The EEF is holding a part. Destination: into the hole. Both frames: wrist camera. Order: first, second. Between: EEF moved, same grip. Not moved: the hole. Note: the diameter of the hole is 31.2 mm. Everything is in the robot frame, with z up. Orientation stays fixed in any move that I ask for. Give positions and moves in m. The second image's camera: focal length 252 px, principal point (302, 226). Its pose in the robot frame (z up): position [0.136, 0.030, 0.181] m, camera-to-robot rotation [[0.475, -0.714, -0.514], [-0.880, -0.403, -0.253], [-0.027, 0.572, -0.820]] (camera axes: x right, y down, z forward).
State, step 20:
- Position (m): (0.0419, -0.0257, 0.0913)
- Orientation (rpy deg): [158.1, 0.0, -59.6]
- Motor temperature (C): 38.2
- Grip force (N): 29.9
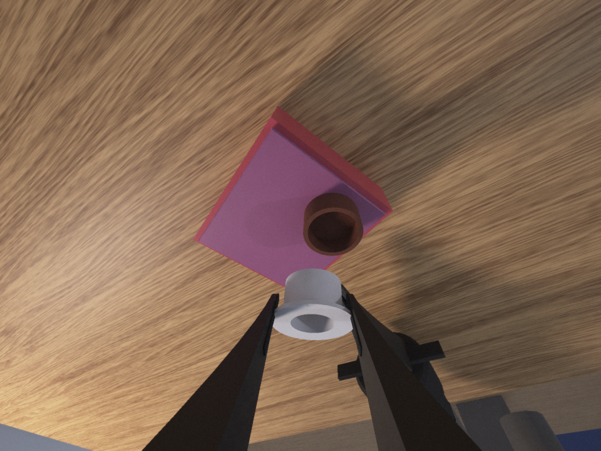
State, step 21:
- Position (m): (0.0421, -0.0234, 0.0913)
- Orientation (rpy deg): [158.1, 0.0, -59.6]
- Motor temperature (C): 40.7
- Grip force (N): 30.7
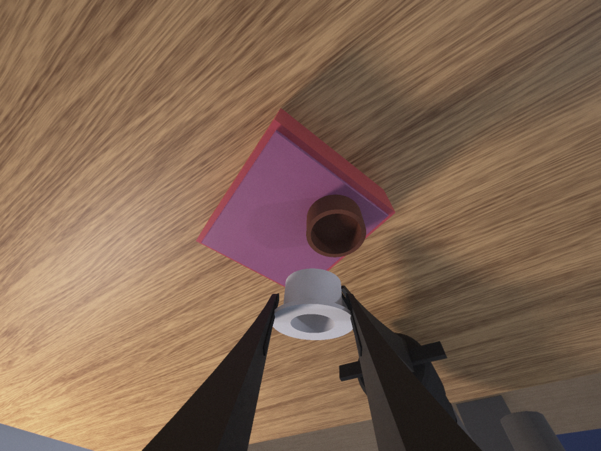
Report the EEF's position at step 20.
(0.0419, -0.0257, 0.0913)
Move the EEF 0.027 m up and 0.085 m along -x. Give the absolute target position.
(-0.0429, -0.0234, 0.1183)
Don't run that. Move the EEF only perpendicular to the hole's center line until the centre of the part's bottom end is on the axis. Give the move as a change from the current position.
(0.0185, -0.0059, 0.0000)
